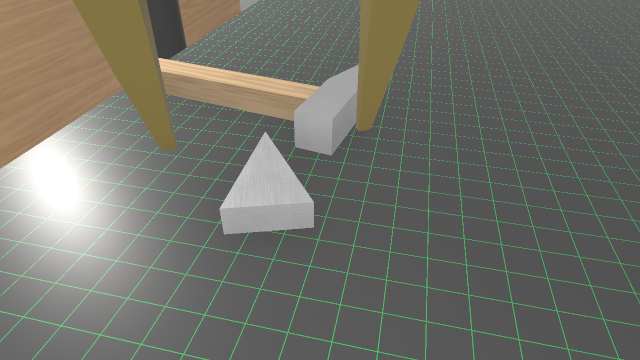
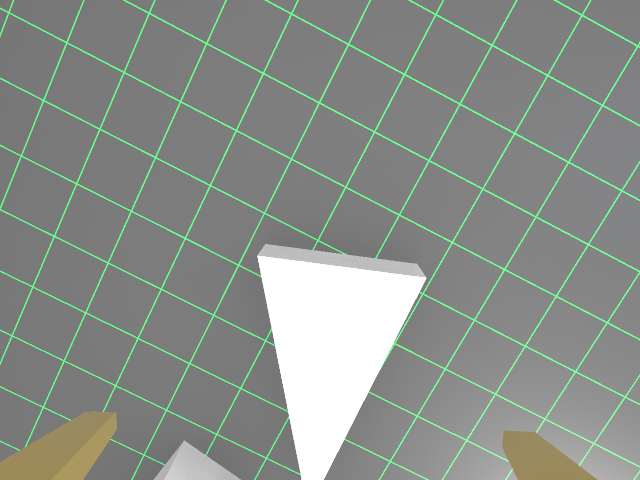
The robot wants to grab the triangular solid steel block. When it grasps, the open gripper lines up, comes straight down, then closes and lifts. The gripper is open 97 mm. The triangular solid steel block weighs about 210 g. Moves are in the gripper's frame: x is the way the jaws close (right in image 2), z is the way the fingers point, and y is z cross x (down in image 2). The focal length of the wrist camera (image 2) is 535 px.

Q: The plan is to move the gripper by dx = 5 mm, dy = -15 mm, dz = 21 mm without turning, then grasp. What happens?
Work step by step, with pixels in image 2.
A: Open fingertips: [160, 335] and [501, 349]
Their height above the table: 10 mm
Way in: clear.
The fingers overlap it by 7 mm from their tips.
Width at the pads: 31 mm
Once gripped, the pads press on it about 15° from head-on.
Weight: about 210 g
Center of mass: [330, 341], 1 mm horizontally from the middle of where it's gripped
The pads can hold that.
Answer: It's held firmly, and lifts cleanly.
